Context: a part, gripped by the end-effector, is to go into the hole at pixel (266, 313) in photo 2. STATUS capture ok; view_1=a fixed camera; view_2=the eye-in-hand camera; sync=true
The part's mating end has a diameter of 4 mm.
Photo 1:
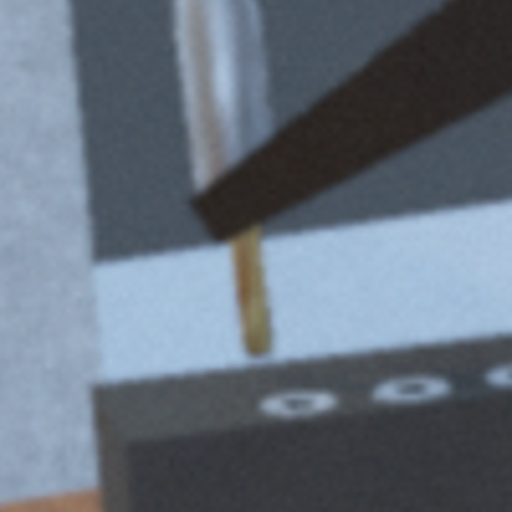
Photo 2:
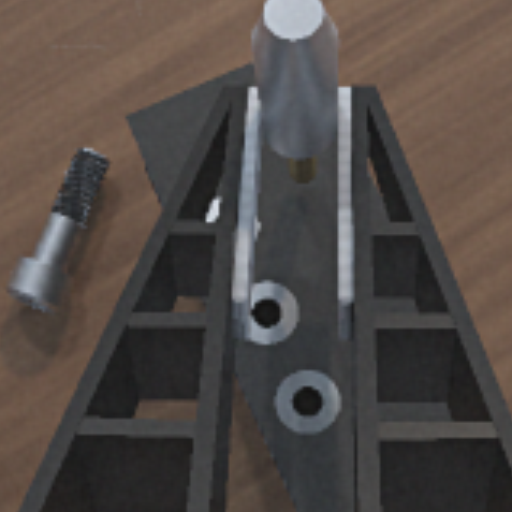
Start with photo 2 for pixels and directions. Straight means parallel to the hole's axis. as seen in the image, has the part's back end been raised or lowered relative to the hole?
it's been raised.
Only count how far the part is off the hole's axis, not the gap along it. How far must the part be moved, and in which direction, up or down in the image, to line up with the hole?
19.9 mm down
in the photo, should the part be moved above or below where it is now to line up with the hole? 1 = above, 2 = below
2
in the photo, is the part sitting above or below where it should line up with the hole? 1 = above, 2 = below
1
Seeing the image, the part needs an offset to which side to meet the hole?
The left
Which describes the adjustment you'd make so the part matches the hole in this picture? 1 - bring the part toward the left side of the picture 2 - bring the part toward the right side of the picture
1
